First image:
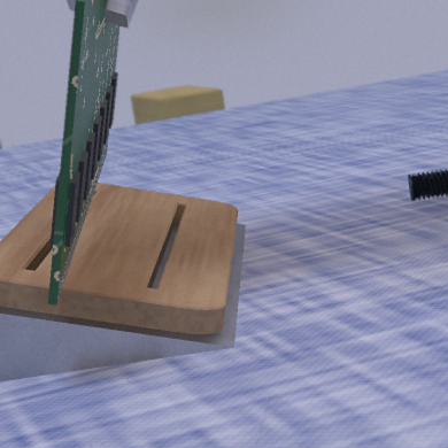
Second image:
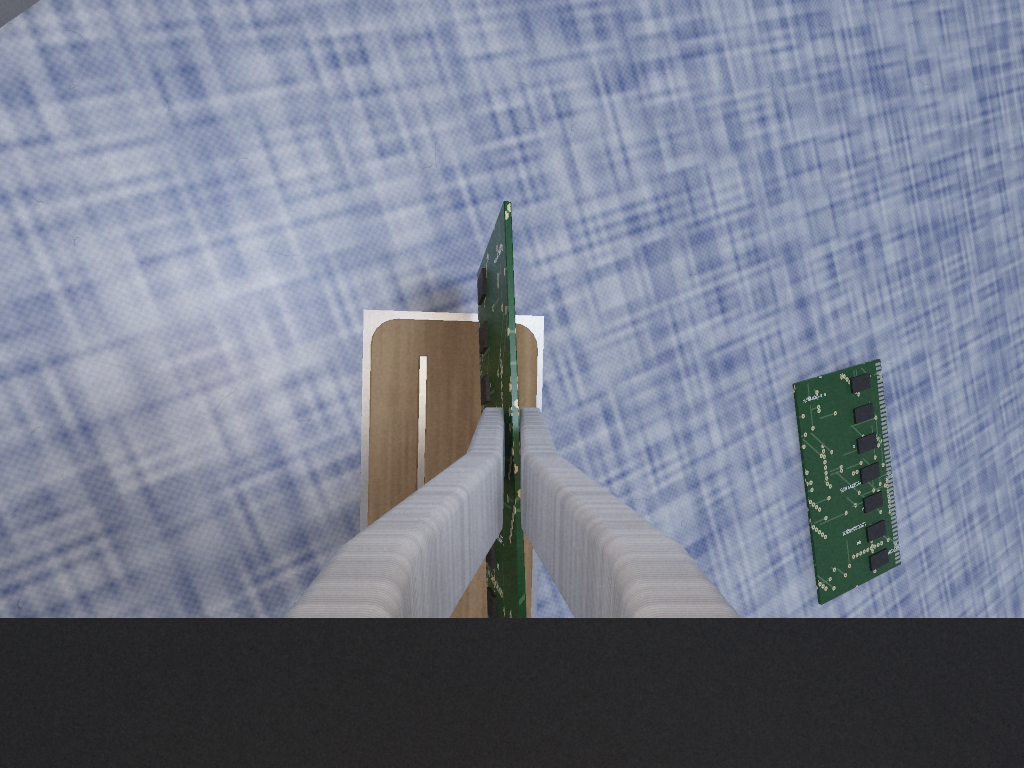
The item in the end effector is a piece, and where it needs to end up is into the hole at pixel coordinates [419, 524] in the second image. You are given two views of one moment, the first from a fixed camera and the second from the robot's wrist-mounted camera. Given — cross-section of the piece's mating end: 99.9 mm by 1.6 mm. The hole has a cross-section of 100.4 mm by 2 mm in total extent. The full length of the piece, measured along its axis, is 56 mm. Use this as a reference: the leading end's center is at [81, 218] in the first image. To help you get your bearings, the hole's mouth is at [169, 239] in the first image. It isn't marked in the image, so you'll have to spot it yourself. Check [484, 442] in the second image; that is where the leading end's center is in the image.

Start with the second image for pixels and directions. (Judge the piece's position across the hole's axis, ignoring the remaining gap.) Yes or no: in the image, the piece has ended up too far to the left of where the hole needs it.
No
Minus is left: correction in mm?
-19 mm
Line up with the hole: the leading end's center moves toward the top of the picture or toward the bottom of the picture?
Down
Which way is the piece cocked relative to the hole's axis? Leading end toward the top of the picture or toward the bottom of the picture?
Down
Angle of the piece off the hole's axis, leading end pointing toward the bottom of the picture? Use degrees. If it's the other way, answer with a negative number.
7.9
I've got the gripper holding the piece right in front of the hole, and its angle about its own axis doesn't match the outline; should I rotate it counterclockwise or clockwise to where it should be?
Rotate it 2.3° clockwise.
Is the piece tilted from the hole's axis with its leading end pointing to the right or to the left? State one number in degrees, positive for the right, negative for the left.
-0.9
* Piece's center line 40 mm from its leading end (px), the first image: [99, 36]
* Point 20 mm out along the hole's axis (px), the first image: [181, 156]
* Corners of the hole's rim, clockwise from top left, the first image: [178, 204], [185, 205], [157, 285], [147, 284]
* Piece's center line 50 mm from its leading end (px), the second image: [511, 440]
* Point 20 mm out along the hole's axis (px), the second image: [419, 544]
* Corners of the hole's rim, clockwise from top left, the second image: [419, 363], [426, 364], [420, 682], [413, 683]
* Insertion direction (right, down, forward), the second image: [-0.14, -0.03, 0.99]
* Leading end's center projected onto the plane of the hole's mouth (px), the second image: [482, 439]
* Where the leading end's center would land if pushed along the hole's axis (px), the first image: [77, 249]
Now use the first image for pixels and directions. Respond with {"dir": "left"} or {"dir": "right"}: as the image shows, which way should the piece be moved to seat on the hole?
{"dir": "right"}
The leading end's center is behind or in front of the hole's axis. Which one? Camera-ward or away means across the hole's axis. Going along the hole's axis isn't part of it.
In front
